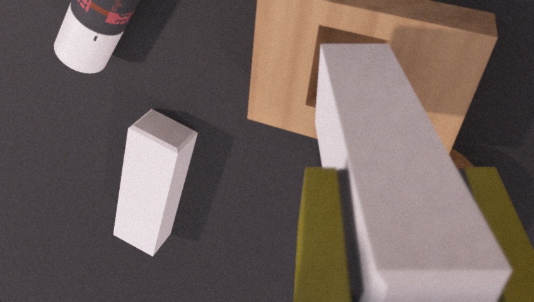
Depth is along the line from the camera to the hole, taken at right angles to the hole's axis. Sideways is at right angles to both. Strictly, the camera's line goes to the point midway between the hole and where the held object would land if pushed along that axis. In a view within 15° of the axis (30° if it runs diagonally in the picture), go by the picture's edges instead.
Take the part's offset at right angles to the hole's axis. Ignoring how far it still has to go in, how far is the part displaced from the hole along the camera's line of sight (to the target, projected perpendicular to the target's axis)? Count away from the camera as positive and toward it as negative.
-4 mm
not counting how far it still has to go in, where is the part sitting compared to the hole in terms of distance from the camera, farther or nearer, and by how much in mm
nearer, 4 mm
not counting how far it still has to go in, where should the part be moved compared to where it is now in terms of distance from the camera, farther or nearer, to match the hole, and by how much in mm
farther, 4 mm
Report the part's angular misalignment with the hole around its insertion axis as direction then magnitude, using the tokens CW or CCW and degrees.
CCW 6
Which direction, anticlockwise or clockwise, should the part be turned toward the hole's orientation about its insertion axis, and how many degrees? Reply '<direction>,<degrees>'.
clockwise,6
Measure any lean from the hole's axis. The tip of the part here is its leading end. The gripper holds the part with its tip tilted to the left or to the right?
The tip is tilted to the left.
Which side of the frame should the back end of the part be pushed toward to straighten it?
Left
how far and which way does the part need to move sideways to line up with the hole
2 mm left
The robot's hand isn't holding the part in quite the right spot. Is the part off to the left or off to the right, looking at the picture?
It's off to the right.
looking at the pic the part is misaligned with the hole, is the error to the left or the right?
to the right
